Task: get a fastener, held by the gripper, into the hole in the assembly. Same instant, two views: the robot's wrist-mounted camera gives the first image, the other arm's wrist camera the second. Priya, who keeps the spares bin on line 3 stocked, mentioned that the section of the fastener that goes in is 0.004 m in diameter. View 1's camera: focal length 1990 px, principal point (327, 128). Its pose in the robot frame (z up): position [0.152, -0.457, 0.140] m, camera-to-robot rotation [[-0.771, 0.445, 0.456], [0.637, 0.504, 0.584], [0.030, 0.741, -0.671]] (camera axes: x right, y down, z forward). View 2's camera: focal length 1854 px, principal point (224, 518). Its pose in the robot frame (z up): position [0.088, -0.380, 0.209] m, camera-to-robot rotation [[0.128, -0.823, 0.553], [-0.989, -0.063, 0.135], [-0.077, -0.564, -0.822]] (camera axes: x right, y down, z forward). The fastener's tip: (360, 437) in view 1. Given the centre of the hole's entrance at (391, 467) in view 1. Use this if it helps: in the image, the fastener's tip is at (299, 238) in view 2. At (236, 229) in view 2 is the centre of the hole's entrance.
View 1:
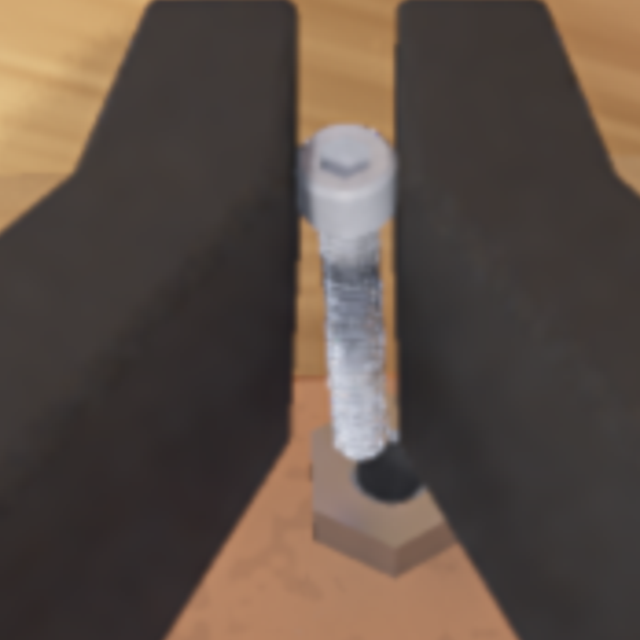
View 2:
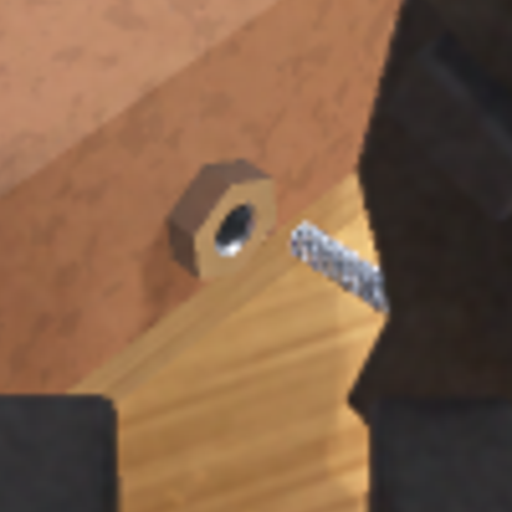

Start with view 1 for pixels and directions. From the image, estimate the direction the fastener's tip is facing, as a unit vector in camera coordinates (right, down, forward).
[0.04, 0.67, 0.74]
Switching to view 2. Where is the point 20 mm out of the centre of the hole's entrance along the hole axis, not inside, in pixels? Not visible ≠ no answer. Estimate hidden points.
(365, 322)
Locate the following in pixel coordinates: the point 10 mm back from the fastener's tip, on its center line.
(367, 282)
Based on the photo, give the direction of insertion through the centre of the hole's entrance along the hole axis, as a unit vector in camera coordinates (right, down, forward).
[-0.69, -0.57, 0.45]
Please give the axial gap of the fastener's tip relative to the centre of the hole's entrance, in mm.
7.8
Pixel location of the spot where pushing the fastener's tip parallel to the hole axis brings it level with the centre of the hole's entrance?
(250, 203)
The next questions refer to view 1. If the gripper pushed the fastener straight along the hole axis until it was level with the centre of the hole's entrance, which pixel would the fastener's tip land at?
(360, 494)
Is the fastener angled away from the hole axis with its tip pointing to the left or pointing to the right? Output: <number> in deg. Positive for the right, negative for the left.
+2.0
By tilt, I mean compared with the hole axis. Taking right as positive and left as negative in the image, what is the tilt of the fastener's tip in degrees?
2.0°
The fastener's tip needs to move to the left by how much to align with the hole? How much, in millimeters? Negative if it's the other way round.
-2.3
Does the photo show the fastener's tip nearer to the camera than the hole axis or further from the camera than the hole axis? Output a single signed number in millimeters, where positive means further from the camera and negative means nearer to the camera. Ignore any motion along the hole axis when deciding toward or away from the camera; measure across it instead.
-2.4
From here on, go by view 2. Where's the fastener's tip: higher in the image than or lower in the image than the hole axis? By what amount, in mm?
3.3 mm higher
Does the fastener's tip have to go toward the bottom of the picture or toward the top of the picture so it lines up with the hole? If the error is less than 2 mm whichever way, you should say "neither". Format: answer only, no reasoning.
Down
